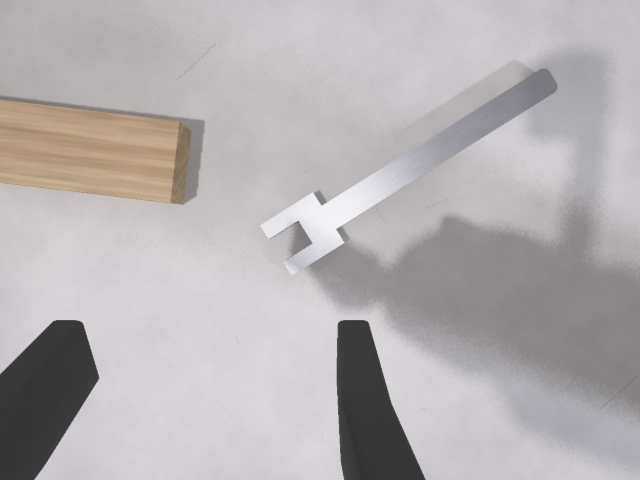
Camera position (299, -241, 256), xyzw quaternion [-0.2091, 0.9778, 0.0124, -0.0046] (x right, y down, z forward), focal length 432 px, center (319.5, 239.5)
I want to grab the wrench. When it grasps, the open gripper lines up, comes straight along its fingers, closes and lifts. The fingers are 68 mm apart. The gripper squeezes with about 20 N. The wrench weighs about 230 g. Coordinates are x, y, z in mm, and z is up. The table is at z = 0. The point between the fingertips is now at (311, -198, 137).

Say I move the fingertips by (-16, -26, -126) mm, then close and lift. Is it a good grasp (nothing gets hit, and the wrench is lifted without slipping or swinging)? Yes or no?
No

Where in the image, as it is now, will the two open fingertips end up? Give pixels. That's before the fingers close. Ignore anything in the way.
(252, 258) and (372, 258)

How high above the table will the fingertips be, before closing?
11 mm

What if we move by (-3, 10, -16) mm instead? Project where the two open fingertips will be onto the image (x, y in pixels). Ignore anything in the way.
(114, 370) and (329, 370)

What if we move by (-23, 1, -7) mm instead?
(174, 379) and (405, 379)

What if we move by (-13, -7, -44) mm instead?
(191, 316) and (370, 316)

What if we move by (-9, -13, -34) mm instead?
(178, 300) and (370, 300)

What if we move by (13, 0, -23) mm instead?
(91, 316) and (298, 316)

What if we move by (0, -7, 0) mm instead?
(102, 327) and (347, 327)
